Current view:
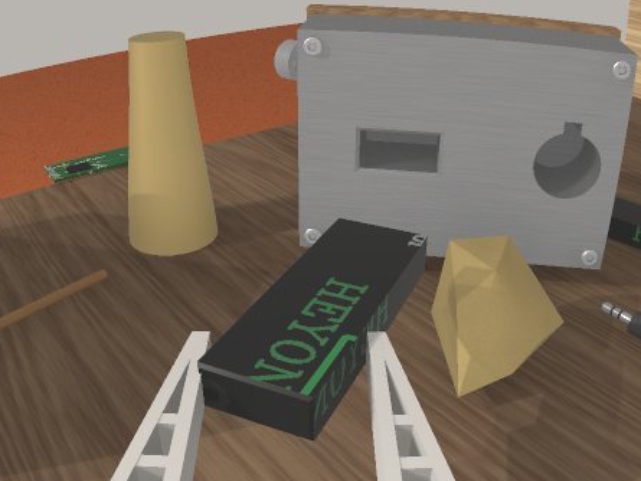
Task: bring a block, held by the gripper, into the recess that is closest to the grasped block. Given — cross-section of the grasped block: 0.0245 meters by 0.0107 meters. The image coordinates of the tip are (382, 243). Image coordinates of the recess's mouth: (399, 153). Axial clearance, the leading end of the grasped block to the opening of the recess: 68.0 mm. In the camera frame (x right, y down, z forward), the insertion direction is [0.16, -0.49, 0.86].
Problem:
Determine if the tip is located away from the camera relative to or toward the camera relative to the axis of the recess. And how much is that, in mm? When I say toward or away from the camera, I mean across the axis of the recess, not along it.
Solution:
1 mm away
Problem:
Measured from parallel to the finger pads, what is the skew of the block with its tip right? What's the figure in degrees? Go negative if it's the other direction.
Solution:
25
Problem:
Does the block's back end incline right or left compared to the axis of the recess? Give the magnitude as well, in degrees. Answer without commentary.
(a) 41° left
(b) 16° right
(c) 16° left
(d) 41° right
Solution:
c
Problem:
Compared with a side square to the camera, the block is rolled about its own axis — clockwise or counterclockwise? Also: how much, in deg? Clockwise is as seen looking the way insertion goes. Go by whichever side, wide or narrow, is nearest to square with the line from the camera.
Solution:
31° counterclockwise
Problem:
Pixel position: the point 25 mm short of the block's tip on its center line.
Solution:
(347, 287)
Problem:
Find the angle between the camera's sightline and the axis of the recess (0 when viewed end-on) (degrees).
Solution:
20
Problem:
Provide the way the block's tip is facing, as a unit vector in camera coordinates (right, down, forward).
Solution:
[0.42, -0.45, 0.79]
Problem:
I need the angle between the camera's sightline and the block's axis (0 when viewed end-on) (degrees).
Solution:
32
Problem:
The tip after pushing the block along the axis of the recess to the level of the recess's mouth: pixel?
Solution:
(395, 154)
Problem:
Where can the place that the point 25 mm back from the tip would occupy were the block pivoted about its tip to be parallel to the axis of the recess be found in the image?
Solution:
(375, 292)
